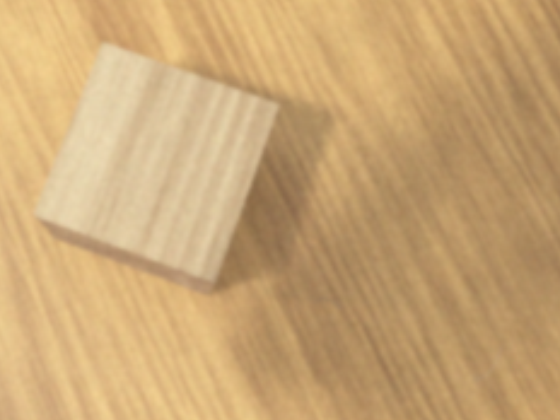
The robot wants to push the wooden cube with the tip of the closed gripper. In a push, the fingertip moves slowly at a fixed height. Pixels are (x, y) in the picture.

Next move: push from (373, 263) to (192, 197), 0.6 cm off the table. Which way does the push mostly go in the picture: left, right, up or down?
left

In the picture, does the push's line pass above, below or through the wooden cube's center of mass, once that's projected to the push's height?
Through it

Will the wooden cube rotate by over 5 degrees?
No.
